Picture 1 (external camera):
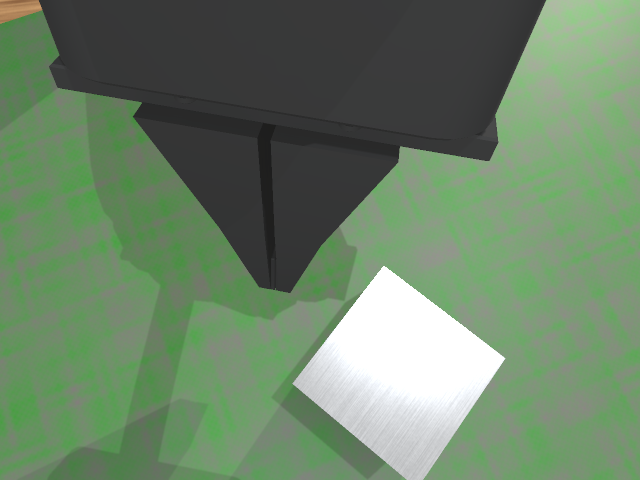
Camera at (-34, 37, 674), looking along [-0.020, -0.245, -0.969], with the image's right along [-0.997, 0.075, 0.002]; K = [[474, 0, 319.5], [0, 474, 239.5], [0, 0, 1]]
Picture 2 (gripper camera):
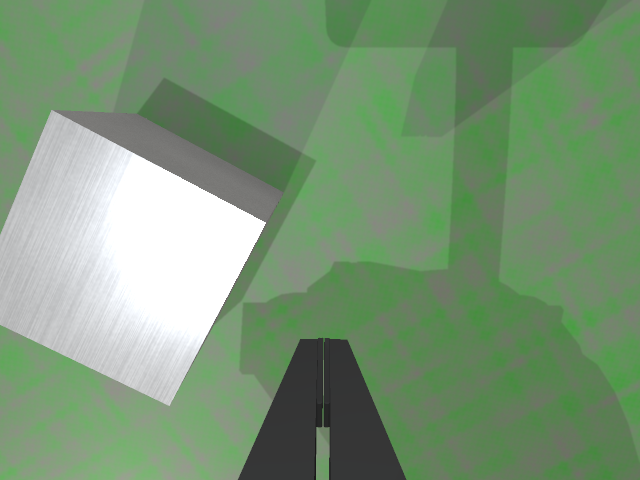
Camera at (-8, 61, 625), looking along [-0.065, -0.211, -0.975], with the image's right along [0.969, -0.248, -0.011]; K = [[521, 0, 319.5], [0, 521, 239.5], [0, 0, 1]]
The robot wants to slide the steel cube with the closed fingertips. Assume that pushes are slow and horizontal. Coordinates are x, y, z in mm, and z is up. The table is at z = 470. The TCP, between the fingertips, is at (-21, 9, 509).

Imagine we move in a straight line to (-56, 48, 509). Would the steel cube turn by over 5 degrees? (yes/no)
yes

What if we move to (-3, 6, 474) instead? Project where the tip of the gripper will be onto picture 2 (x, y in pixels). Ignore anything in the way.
(384, 298)

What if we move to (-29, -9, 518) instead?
(311, 442)

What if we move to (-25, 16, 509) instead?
(301, 326)
